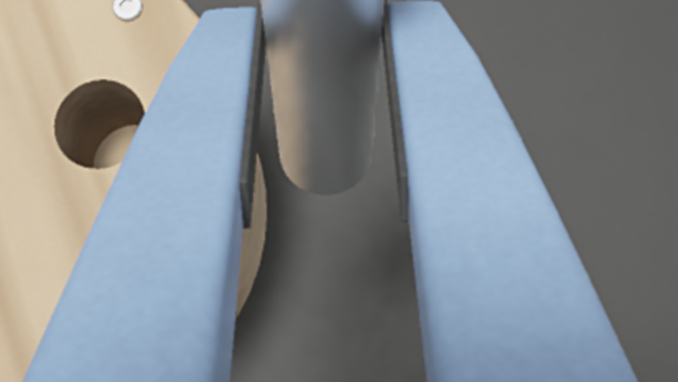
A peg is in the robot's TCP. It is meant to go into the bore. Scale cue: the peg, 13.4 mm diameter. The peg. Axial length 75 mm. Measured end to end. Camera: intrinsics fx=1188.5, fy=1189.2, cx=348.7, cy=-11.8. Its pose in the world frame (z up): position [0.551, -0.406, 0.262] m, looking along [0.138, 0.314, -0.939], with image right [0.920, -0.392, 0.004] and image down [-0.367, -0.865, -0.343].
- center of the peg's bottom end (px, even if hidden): [326, 152]
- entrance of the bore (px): [100, 123]
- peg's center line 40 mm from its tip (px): [323, 29]
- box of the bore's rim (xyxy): [54, 79, 146, 169]
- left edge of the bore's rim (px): [54, 123]
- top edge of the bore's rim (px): [103, 79]
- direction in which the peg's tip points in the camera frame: [-0.01, 0.47, 0.88]
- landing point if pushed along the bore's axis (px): [329, 197]
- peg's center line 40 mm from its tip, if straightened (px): [321, 76]
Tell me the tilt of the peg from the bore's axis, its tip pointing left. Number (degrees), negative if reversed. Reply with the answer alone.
0
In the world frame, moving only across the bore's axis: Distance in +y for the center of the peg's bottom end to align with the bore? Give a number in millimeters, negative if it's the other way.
28
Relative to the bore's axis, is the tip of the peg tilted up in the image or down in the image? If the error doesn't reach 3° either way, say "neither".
down
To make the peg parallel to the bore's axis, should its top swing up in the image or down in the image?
down
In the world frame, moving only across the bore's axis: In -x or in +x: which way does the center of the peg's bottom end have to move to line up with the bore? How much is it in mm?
-x, 32 mm
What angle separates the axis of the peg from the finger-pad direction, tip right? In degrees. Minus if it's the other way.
-1
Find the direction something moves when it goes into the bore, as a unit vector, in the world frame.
[0.00, 0.00, -1.00]
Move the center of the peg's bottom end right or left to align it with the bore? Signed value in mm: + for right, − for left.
-40
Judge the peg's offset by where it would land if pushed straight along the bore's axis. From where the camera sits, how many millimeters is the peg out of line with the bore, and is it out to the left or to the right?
40 mm, to the right
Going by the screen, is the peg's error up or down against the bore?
The error is down on the screen.
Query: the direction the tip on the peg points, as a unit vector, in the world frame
[-0.06, -0.13, -0.99]
